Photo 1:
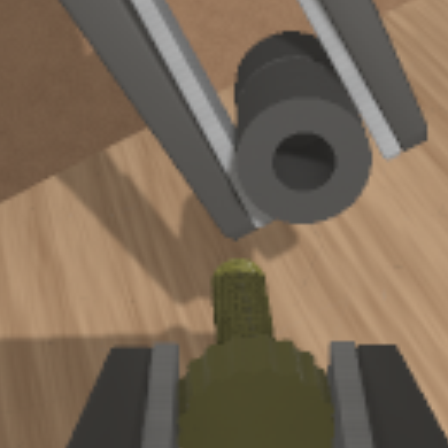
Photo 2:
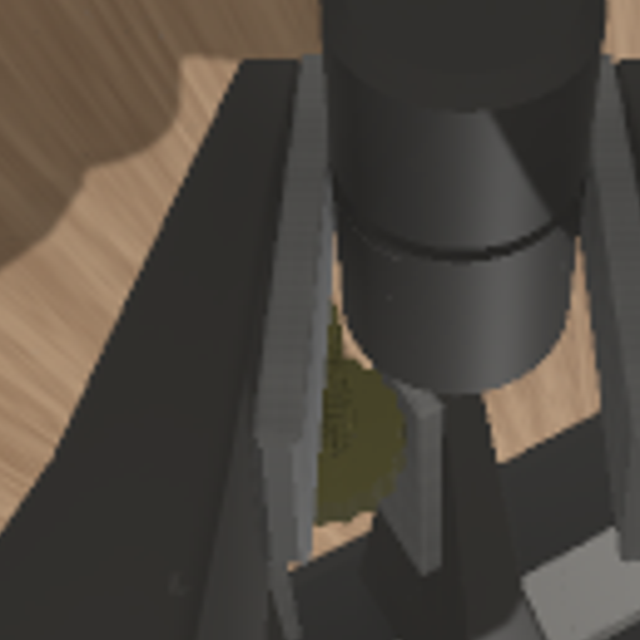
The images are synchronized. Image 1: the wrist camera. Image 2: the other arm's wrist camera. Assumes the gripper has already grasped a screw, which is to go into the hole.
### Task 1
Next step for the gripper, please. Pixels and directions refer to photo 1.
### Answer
Swing the screw's tail end 3° left and 4° to the near side, pivoting on its tip. Shift the screw 8.3 mm right and 8.8 mm to the near side. Then guide it straight in.
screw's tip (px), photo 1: [238, 281]
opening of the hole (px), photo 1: [304, 162]
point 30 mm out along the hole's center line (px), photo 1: [324, 282]
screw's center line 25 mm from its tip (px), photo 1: [255, 424]
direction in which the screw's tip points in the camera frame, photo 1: [-0.06, -0.56, 0.83]
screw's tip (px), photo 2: [300, 320]
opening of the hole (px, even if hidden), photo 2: [455, 295]
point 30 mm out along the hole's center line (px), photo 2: [451, 485]
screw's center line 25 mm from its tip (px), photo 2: [324, 444]
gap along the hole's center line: 10.8 mm
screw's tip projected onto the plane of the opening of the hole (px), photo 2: [290, 240]
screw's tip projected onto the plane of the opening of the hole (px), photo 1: [237, 239]
